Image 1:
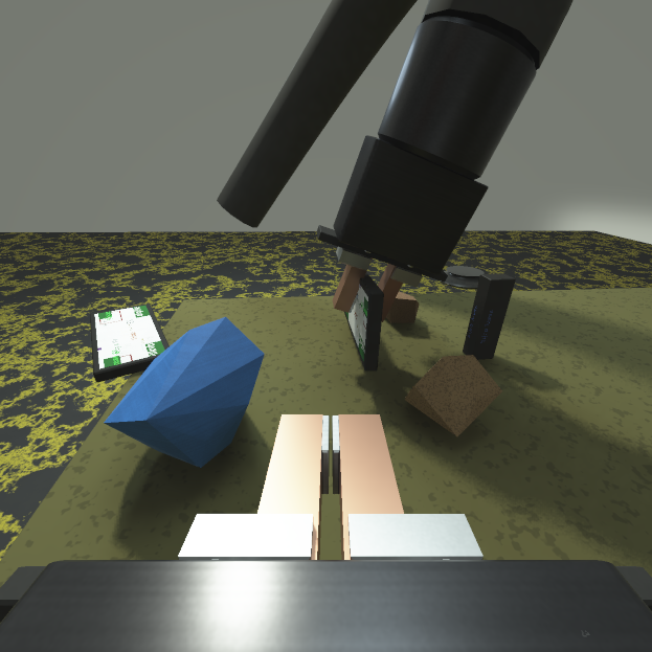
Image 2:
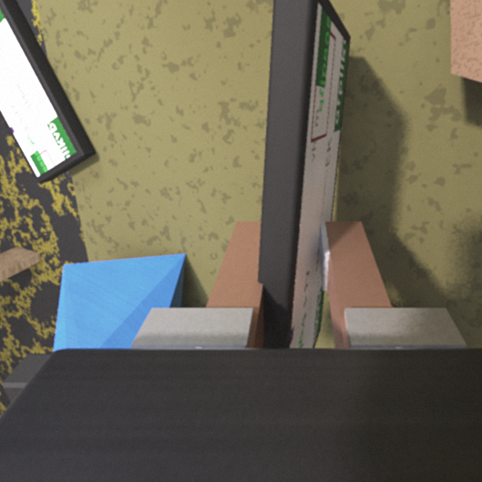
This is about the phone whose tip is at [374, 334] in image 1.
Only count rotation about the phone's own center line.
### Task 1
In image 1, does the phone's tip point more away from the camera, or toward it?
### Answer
toward
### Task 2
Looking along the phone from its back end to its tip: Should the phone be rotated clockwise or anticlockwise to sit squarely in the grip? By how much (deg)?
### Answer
18° anticlockwise
